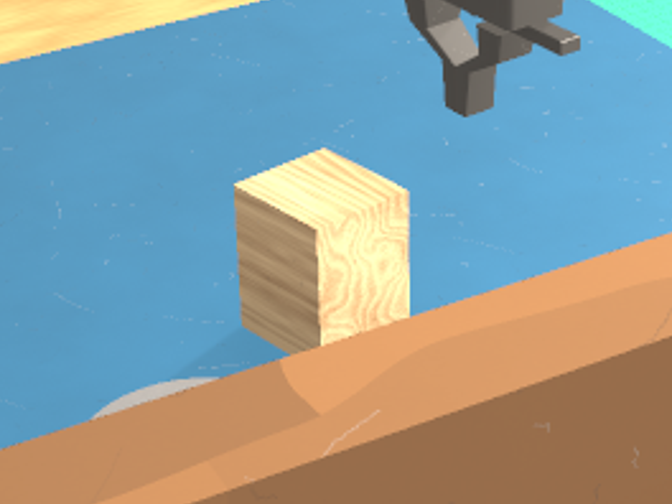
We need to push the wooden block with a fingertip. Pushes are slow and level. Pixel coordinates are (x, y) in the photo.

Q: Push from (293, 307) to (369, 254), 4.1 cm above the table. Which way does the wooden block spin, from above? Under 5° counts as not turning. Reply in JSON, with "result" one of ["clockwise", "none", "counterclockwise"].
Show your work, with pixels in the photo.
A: In the photo, it goes mostly right.
The center of mass is at (323, 259). Projected to the push's height, it's at (322, 238).
The push's line passes below the center of mass.
Pushing right, below the center of mass, turns it counterclockwise.
Answer: {"result": "counterclockwise"}
